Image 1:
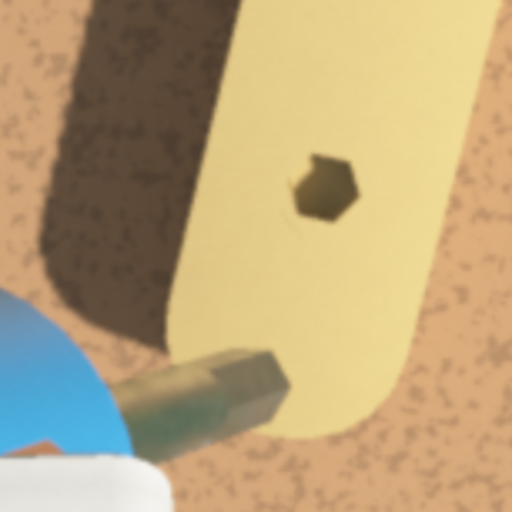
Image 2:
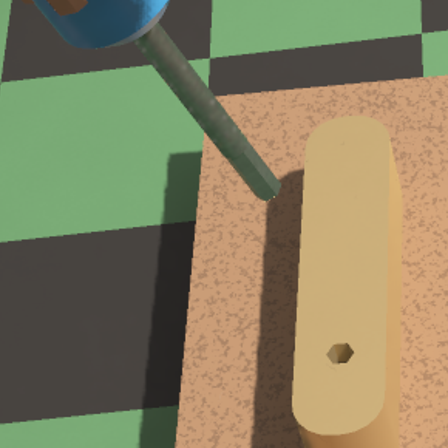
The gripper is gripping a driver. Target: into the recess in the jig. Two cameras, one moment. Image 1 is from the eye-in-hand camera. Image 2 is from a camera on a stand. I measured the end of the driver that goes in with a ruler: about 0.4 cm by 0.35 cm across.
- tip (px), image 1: (252, 384)
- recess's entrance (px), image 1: (323, 188)
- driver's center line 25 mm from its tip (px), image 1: (64, 448)
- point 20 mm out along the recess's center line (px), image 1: (322, 231)
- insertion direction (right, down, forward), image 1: [0.24, -0.19, 0.95]
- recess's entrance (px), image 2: (340, 353)
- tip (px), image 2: (269, 191)
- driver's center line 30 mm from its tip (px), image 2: (159, 49)
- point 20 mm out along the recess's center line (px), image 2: (317, 274)
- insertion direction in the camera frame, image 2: [0.11, 0.58, 0.81]
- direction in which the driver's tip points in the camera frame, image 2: [0.39, 0.53, 0.75]
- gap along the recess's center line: 44.3 mm
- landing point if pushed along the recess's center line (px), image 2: (326, 378)
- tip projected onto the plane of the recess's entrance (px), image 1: (271, 255)
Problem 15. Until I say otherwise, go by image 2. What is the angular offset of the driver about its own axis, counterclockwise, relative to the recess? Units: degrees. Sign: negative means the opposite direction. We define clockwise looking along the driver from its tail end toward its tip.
+14
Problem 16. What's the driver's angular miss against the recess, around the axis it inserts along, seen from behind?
14 degrees counterclockwise
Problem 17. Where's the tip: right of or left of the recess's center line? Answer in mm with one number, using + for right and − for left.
-3.2
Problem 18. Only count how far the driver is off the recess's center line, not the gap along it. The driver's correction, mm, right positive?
3.2 mm
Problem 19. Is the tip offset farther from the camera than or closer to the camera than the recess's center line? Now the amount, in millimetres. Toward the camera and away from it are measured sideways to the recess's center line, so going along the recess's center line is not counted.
closer, 4.1 mm
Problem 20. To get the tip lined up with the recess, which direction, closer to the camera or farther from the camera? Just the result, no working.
farther
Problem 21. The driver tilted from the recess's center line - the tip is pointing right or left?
right
